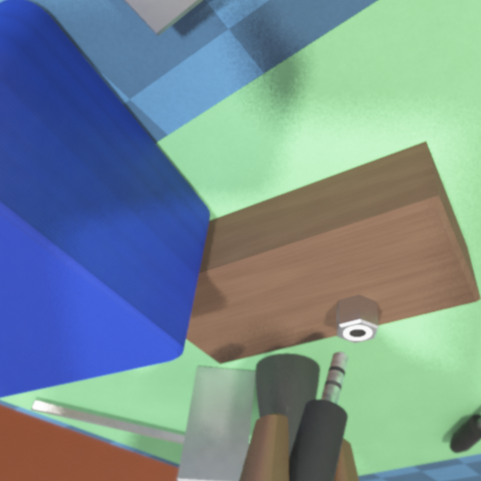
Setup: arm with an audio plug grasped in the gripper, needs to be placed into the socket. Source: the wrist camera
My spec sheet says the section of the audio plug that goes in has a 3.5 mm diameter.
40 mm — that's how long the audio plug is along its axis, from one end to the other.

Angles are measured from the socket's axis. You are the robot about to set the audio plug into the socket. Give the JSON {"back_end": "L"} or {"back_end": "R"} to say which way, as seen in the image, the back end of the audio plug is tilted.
{"back_end": "L"}

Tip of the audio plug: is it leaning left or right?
Right.

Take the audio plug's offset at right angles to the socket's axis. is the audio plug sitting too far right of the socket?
no

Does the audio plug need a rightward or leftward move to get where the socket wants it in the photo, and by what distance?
Rightward, 3.8 mm

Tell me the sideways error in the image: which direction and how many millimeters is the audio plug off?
Left, 3.8 mm

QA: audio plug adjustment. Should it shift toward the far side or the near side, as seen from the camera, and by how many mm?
Near side, 3.3 mm

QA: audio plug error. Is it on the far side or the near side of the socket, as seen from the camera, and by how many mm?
Far side, 3.3 mm

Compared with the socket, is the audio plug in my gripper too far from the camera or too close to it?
It's too far from the camera.

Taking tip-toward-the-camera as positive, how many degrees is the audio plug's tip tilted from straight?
-9 degrees

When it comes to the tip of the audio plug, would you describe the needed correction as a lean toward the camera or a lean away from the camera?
Toward

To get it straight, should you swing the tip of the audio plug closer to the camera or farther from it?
closer
